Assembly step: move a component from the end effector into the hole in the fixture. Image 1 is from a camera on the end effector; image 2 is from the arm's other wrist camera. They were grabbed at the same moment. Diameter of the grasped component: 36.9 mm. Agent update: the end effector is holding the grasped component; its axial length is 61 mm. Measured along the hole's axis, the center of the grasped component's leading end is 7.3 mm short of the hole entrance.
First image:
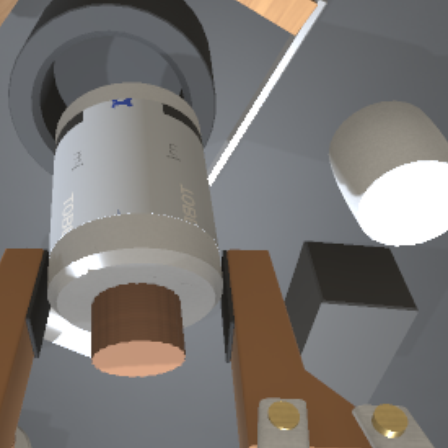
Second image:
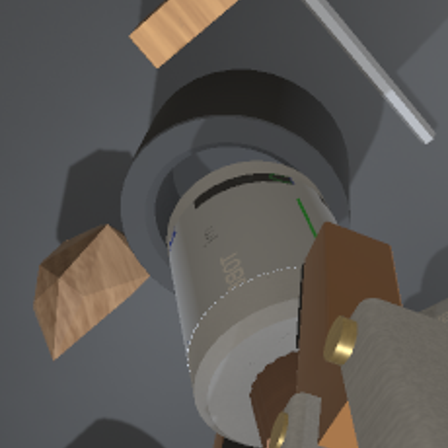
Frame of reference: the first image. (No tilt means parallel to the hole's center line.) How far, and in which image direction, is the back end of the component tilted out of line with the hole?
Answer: 8° to the right
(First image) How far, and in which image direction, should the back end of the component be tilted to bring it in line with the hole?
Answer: 8° to the left
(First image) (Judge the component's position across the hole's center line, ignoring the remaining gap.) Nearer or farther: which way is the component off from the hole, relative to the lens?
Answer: Farther
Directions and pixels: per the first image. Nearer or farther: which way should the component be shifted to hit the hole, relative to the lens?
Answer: Nearer
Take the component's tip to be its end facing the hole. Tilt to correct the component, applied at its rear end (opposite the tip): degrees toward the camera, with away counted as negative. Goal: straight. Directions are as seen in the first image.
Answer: 15°
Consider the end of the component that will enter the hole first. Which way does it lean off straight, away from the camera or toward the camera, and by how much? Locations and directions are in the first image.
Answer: Toward the camera, 15°
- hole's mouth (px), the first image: [111, 111]
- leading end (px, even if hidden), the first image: [127, 133]
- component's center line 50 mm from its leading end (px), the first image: [136, 308]
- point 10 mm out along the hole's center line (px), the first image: [107, 130]
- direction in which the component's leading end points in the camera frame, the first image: [-0.03, -0.82, 0.57]
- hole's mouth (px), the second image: [233, 225]
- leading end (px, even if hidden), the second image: [247, 230]
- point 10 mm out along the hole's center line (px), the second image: [228, 249]
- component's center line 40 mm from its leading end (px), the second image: [289, 351]
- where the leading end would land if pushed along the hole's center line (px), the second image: [251, 213]
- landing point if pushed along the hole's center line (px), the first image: [129, 120]
